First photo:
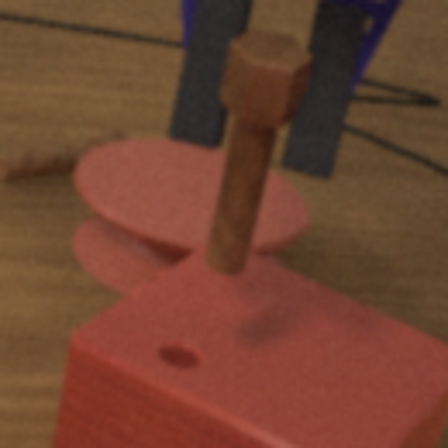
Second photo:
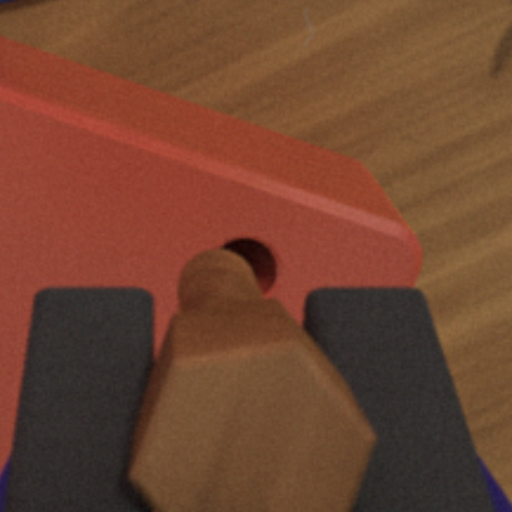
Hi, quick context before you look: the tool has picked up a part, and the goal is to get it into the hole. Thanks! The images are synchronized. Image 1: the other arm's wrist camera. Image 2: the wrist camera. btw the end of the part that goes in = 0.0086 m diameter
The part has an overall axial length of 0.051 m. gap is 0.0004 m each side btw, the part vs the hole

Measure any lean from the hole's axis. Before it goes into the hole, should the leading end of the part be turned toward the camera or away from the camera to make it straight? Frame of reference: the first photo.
toward
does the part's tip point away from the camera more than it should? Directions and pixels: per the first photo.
yes
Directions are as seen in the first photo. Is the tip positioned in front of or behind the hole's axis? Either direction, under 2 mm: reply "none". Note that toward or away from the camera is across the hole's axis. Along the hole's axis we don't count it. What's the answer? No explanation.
in front
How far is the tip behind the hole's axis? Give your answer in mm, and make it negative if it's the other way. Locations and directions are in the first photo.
-10.4
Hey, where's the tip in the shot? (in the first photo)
(225, 262)
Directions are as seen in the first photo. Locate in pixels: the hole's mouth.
(180, 354)
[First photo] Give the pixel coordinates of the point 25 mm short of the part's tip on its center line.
(247, 162)
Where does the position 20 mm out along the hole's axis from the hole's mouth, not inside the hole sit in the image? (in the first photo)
(197, 276)
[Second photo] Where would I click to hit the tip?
(216, 288)
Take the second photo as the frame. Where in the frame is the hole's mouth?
(244, 272)
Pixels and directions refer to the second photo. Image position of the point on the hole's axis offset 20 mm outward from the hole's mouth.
(258, 336)
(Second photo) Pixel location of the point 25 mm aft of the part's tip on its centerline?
(229, 349)
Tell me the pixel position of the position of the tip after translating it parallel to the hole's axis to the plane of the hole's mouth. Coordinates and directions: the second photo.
(204, 201)
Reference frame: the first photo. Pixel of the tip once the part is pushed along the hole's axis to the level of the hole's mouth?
(196, 384)
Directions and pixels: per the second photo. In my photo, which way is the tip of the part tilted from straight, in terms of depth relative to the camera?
Away from the camera
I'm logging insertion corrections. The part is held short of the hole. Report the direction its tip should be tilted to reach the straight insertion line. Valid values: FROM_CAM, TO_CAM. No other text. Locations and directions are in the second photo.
TO_CAM
